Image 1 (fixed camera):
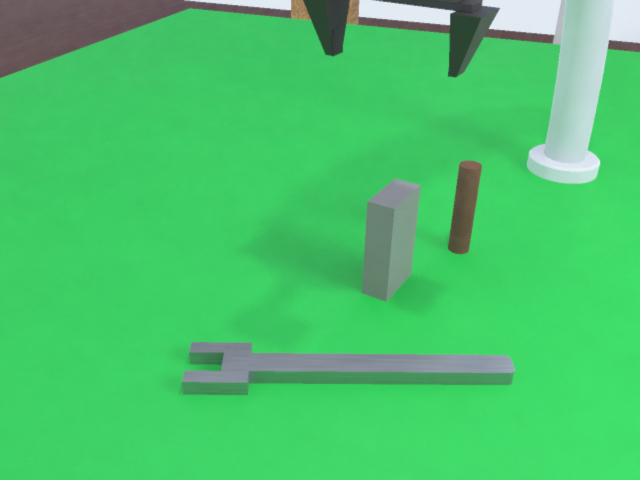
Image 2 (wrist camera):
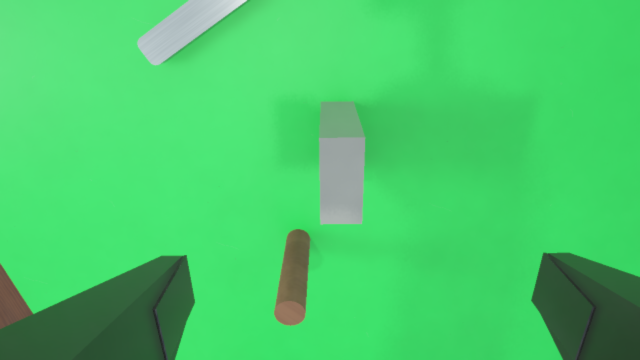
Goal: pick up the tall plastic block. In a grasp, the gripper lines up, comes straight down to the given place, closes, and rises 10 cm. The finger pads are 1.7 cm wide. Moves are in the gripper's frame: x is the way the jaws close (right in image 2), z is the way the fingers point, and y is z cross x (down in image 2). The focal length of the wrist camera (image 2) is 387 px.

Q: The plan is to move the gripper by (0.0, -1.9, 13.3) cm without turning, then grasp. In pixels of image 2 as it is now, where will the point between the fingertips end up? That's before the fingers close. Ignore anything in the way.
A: (341, 105)

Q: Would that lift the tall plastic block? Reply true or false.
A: false

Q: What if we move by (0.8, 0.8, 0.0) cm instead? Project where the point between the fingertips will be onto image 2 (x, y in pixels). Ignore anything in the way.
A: (390, 300)

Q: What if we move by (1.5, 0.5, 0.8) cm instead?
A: (410, 275)

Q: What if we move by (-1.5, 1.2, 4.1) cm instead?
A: (313, 237)
